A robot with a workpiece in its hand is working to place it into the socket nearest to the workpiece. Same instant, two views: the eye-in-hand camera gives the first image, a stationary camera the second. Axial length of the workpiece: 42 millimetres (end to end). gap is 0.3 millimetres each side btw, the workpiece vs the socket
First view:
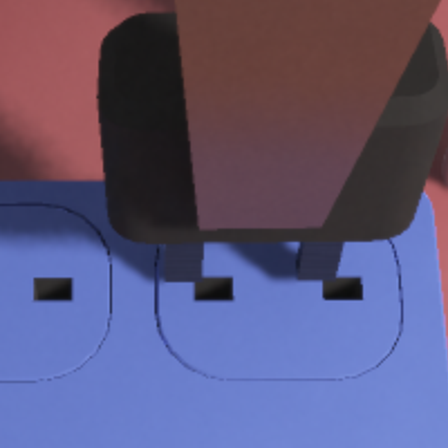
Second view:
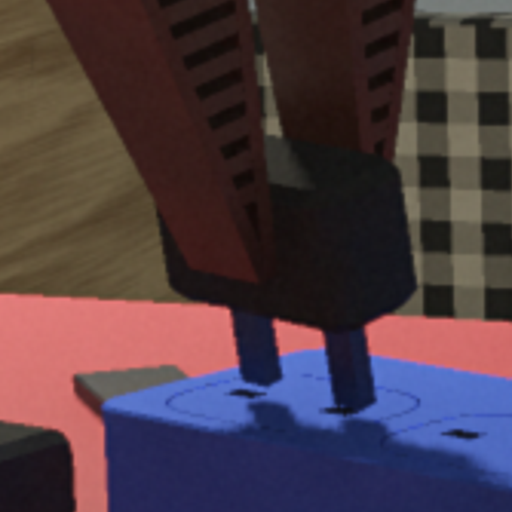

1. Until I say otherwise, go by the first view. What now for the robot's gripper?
Swing the workpiece's upper end 5° to the right and 10° nearer to the camera, pivoting on its lower end. Shift the workpiece 5 mm to the right. Then guide it straight in.
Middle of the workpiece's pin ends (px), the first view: [248, 274]
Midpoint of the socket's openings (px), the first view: [277, 288]
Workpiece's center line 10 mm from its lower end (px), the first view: [253, 232]
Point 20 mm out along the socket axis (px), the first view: [298, 224]
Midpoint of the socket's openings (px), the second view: [292, 402]
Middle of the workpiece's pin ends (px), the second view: [308, 393]
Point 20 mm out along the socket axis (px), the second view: [287, 286]
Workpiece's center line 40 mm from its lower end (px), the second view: [273, 171]
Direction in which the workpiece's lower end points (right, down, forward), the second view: [0.17, 0.95, 0.27]
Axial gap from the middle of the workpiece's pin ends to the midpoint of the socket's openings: 2 mm
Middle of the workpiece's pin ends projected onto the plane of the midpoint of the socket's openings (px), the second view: [309, 407]
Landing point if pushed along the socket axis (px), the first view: [247, 281]
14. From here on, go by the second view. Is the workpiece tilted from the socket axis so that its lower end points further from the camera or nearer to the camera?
Further
